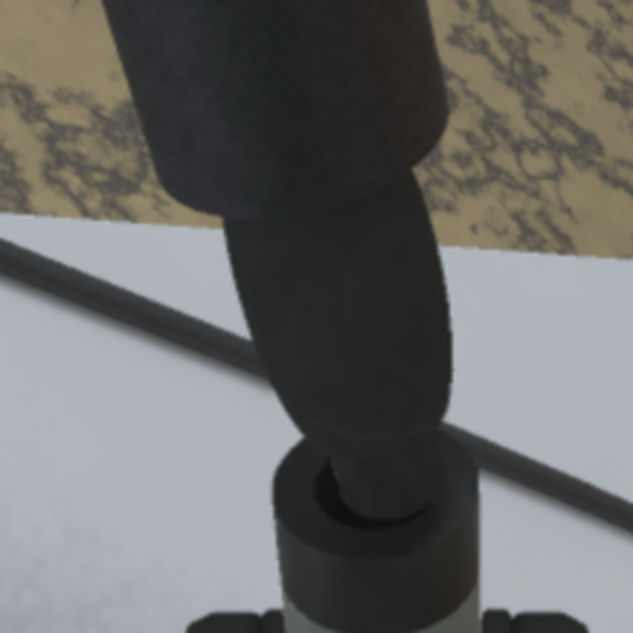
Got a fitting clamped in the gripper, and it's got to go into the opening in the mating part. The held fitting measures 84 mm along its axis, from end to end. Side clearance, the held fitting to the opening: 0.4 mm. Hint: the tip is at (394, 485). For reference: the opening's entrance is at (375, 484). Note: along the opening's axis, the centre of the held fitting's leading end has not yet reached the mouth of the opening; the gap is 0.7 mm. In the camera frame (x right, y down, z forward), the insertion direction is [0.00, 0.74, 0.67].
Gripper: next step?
Swing the fitting's rear end 9° right and 4° towards the camera, pivoting on its tip. Move the fitting 1.1 mm left and 0.8 mm away from the camera. Then slide it straight in.
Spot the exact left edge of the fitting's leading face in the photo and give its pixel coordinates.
(342, 494)
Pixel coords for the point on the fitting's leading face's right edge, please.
(447, 475)
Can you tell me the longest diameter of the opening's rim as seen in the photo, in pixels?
122 px
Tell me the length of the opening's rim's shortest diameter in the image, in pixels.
84 px
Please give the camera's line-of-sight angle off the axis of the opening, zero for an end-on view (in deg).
46°
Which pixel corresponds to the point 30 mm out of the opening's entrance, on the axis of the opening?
(348, 28)
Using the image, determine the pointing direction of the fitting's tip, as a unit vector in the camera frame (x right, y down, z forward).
[0.17, 0.77, 0.61]
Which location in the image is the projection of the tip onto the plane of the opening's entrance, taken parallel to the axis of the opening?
(395, 493)
